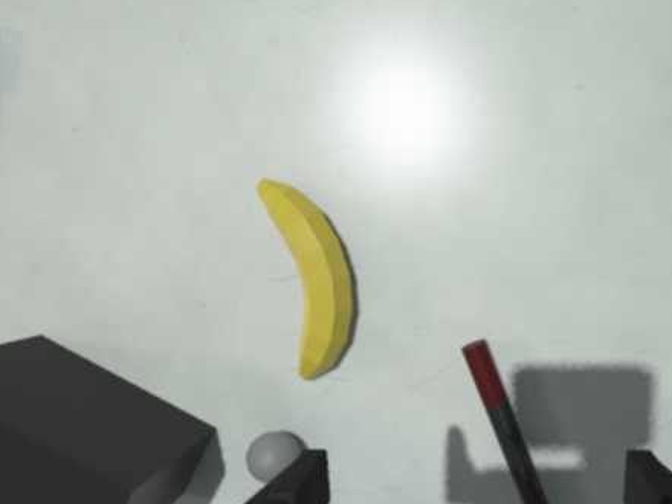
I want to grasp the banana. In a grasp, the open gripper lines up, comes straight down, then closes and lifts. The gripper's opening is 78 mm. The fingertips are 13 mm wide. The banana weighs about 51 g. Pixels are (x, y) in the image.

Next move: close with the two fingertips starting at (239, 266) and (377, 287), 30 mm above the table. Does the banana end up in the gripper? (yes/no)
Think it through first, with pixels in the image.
Way in: clear.
Between the pads: nothing. They close 5 mm short of it.
Answer: no
